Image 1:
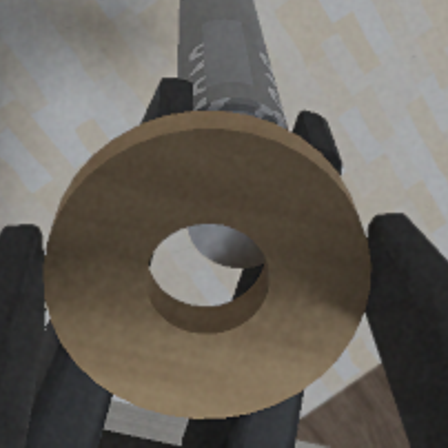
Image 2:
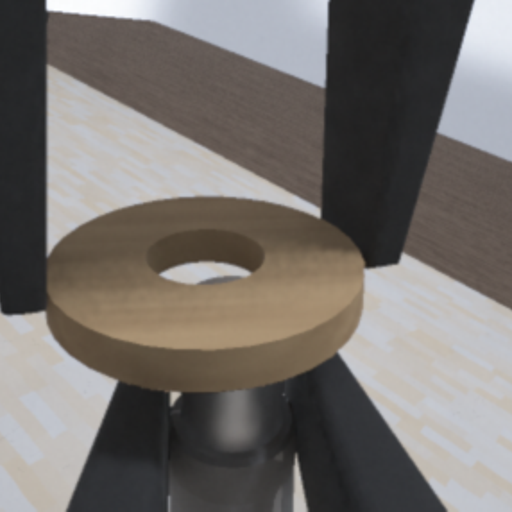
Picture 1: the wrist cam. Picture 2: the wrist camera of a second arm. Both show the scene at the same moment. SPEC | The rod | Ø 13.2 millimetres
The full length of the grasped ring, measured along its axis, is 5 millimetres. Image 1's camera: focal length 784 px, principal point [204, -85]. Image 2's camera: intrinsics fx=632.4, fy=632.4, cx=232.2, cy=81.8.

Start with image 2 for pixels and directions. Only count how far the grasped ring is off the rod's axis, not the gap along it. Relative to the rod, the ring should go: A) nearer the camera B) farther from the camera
B

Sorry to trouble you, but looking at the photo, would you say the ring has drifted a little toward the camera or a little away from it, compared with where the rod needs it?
toward

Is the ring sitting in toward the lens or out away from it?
in

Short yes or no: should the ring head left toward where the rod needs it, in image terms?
No
